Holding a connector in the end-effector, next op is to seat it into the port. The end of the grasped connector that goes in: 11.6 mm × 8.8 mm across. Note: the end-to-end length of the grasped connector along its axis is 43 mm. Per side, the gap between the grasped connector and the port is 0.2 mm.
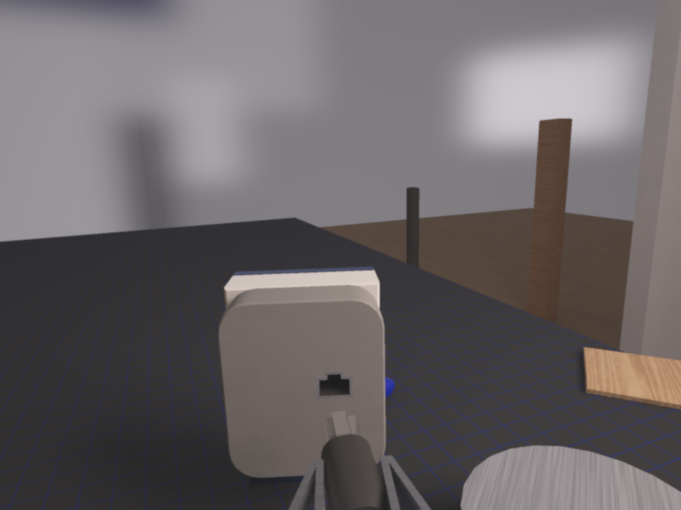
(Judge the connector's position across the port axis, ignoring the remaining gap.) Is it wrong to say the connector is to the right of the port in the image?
No
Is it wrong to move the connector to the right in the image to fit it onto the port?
Yes
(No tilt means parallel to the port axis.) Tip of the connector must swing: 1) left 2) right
2
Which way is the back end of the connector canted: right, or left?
It's canted right.
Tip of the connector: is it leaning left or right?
Left.
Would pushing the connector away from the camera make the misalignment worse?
Yes
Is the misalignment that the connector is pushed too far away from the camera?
Yes
